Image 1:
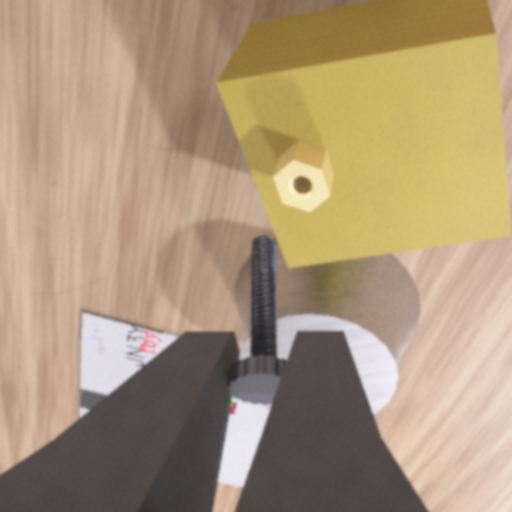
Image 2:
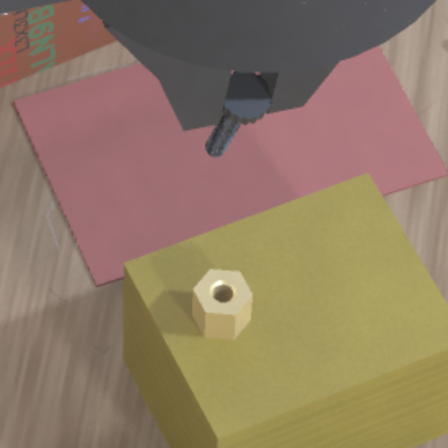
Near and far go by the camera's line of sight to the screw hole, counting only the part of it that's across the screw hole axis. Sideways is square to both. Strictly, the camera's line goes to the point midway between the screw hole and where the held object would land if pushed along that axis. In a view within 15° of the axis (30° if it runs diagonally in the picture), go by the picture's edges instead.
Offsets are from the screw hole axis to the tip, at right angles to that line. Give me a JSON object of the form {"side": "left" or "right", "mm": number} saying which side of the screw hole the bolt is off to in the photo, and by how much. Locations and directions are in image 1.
{"side": "left", "mm": 3.7}
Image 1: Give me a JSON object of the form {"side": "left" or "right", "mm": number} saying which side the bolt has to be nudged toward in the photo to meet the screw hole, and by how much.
{"side": "right", "mm": 3.7}
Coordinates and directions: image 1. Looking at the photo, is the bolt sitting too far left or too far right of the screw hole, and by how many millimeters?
Too far left, 3.7 mm
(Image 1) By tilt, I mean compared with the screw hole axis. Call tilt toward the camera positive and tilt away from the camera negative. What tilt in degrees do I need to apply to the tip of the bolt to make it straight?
-13°
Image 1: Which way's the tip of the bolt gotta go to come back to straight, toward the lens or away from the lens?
Away
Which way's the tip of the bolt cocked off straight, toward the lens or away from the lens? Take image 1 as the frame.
Toward
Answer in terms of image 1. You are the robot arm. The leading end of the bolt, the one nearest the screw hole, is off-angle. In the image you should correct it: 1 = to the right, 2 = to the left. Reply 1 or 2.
1
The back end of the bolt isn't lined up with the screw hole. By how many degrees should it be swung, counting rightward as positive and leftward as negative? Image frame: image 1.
-12°
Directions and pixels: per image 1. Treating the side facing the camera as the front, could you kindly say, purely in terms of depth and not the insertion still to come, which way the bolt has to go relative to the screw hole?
Toward the back
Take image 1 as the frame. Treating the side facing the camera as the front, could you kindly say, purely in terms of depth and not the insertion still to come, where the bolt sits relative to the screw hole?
In front of it
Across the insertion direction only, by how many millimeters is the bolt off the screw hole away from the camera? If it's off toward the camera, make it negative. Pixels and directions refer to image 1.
-8.8 mm
